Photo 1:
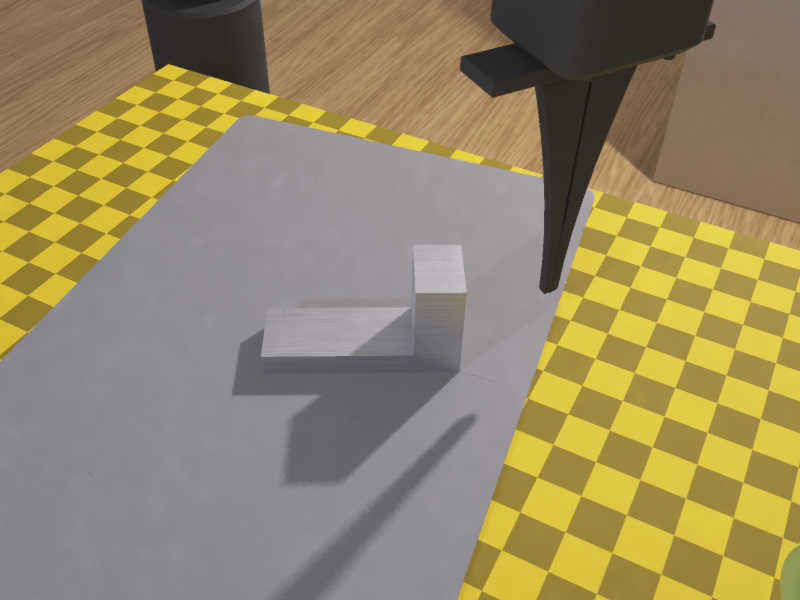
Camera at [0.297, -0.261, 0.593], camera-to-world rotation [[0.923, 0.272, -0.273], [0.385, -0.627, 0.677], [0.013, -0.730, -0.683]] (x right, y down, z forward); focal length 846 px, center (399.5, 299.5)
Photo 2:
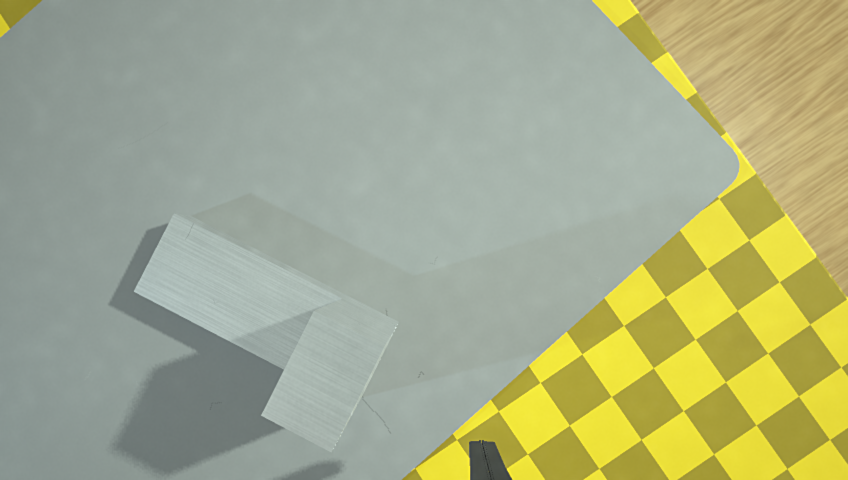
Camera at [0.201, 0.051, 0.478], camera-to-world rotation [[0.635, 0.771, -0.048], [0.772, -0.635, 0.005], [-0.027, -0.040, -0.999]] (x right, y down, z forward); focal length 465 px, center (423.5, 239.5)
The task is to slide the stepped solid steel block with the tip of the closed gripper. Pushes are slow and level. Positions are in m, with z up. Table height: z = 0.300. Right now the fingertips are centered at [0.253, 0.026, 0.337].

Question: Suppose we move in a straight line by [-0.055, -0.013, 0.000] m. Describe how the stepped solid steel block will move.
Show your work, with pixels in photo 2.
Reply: The push goes from [481, 446] to [332, 330].
In photo 2, it goes mostly left.
The center of mass is at [297, 330]. Projected to the push's height, it's at [277, 340].
The push's line passes above the center of mass.
Pushing left, above the center of mass, turns it counterclockwise.
Answer: It slides, and turns counterclockwise by about 15° (seen from above).
